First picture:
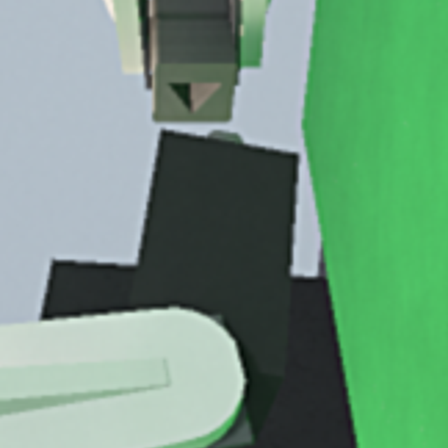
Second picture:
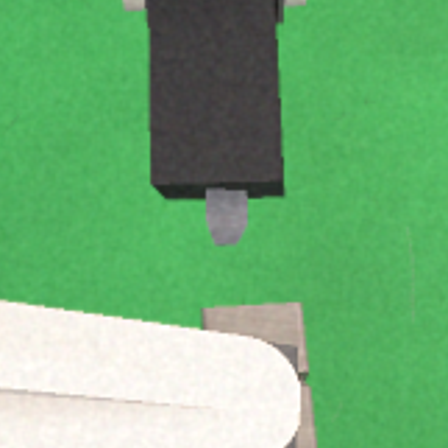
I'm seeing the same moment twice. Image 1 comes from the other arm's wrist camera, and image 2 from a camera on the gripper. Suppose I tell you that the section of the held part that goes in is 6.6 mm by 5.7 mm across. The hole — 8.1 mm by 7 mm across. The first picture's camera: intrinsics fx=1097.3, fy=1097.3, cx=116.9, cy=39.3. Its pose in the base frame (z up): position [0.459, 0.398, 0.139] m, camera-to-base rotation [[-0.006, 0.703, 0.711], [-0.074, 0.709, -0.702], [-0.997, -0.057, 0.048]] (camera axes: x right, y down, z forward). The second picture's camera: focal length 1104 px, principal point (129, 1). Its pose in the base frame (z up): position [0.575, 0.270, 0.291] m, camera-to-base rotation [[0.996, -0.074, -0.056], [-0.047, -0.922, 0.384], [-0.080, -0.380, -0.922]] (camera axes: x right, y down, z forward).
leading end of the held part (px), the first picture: (225, 135)
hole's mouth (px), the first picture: (193, 93)
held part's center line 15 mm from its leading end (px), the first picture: (213, 226)
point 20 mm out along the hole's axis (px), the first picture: (201, 203)
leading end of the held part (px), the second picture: (222, 245)
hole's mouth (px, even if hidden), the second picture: (250, 314)
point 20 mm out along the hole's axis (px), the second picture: (237, 172)
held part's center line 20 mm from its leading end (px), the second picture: (218, 107)
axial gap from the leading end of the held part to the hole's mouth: 11 mm
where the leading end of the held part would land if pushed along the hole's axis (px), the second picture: (228, 320)
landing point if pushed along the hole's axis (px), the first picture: (220, 80)
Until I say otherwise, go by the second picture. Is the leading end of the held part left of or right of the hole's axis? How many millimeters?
3 mm left
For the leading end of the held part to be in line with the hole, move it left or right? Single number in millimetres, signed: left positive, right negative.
-3
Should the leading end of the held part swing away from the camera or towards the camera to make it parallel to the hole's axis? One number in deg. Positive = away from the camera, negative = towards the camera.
-9.4
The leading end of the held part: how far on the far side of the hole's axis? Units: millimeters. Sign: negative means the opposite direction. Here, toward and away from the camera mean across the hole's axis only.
4
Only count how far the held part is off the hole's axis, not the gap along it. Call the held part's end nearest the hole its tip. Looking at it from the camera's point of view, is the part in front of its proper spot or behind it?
behind
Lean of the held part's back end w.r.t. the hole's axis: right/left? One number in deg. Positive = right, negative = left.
2.9
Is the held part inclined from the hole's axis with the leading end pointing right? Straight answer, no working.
no
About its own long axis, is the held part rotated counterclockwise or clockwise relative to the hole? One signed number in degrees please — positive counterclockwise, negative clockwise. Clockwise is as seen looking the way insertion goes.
-4.7
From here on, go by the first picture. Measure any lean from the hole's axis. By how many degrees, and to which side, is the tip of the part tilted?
9.7° to the right
